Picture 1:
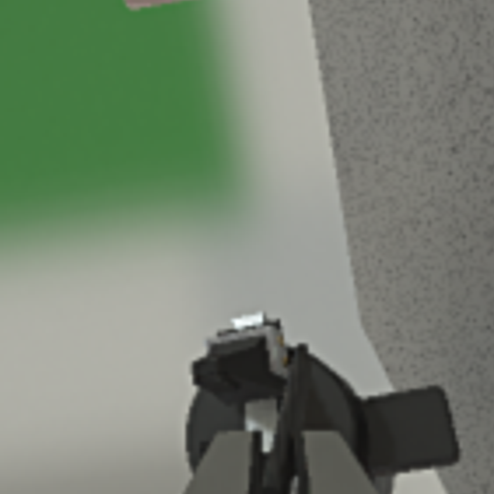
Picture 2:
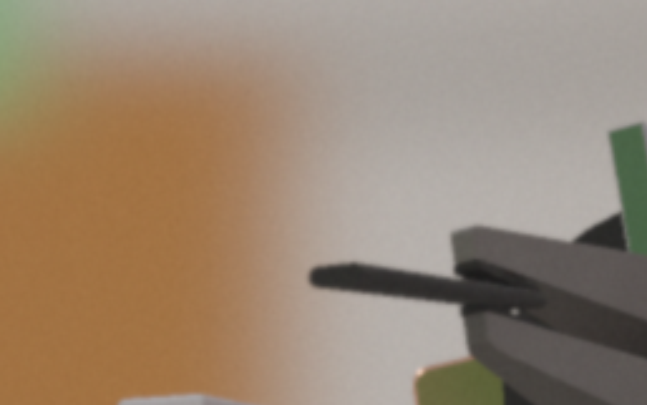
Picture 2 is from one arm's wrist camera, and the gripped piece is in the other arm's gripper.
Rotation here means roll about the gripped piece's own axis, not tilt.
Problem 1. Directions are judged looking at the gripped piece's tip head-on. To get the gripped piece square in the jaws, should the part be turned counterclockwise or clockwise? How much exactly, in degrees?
Counterclockwise, 7.4°
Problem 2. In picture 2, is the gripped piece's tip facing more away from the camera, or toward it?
Toward
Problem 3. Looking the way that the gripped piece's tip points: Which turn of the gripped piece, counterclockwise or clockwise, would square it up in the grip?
Clockwise
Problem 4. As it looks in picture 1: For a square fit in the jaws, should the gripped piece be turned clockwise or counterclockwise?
Clockwise
